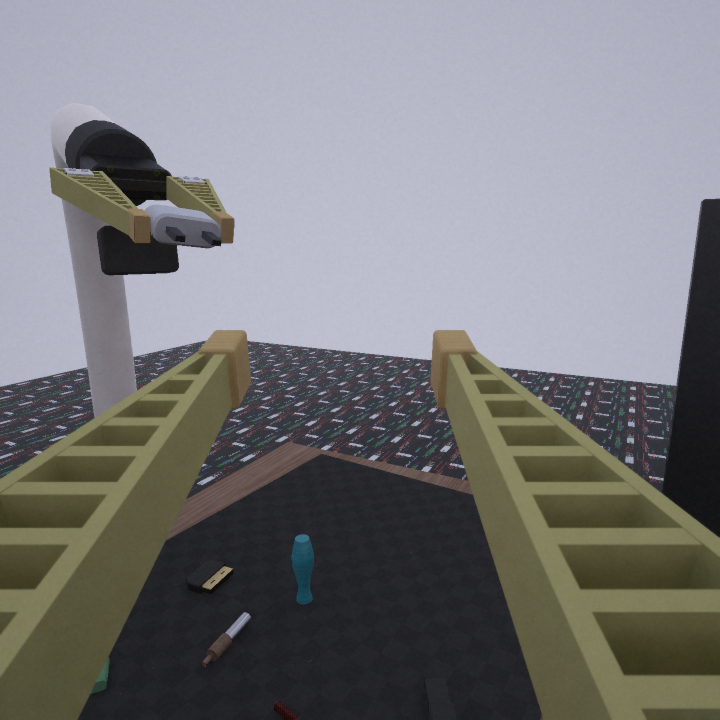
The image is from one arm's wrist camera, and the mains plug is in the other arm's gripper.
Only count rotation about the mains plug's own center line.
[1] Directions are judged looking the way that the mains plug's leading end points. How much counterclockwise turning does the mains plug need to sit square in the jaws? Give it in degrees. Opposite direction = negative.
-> -6.8
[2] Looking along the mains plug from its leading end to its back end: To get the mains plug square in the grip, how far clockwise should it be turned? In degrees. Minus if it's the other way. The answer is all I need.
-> -6.8
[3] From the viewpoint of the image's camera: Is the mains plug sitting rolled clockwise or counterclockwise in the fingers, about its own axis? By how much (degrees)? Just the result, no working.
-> 6.8 degrees clockwise
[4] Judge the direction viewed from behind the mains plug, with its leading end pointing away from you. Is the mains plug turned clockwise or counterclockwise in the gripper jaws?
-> counterclockwise
